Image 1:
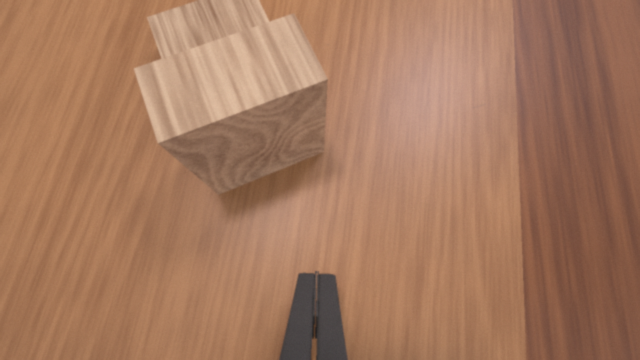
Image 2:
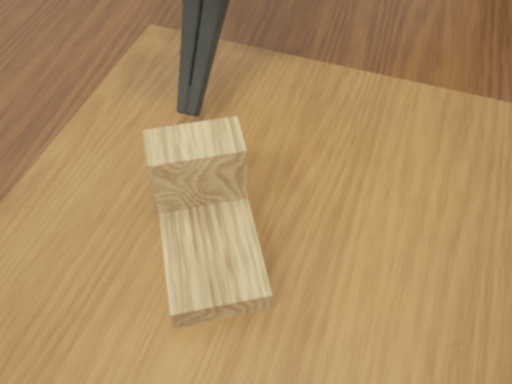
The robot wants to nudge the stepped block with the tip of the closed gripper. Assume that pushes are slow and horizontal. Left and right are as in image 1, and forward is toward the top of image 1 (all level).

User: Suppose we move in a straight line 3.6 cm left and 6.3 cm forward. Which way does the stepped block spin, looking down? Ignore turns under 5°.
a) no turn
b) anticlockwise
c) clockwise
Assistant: c

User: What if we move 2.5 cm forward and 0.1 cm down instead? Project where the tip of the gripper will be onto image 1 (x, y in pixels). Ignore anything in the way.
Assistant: (316, 215)
